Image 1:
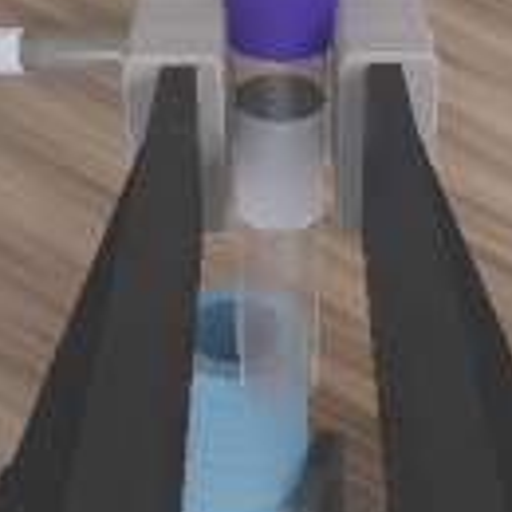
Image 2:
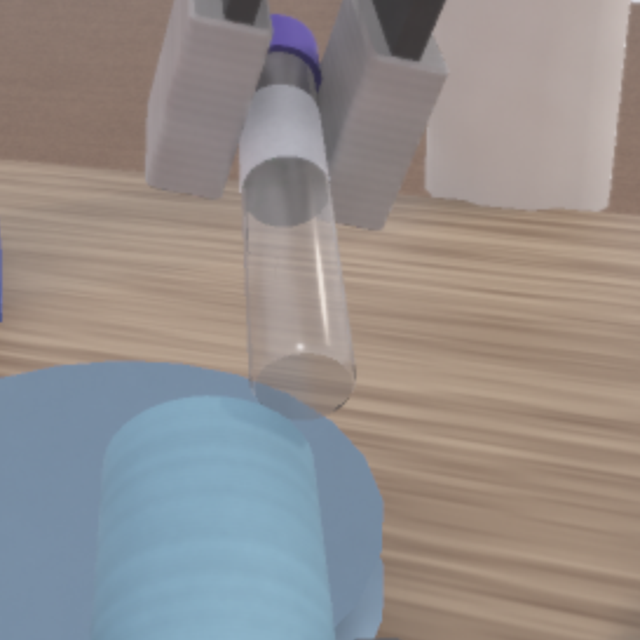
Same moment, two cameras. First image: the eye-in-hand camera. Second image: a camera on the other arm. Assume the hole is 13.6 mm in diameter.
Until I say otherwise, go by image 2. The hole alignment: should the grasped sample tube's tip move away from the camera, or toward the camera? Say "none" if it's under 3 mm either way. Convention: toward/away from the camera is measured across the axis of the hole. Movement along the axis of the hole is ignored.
Away
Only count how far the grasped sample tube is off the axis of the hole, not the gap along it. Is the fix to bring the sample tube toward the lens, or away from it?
Away from the lens, 10 mm.
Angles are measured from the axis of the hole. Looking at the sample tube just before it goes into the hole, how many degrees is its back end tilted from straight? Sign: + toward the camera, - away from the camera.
+2°
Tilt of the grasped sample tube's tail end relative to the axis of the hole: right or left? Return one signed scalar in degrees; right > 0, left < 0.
1
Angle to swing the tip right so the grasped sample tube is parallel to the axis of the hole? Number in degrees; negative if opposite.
1
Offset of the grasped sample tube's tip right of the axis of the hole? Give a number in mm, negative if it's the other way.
10
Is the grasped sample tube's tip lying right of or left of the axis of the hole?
Right
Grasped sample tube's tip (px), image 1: (278, 383)
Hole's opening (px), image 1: (234, 329)
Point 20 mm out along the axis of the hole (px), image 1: (231, 213)
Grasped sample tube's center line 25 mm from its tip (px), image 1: (279, 236)
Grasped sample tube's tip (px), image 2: (303, 387)
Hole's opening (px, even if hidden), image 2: (208, 470)
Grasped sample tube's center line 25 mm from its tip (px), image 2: (287, 218)
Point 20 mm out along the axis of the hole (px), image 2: (204, 330)
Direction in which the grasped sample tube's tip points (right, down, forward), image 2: [-0.01, 0.61, -0.79]
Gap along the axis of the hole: 1 mm
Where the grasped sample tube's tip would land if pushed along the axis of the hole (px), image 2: (304, 394)
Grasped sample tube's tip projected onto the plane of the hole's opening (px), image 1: (278, 388)
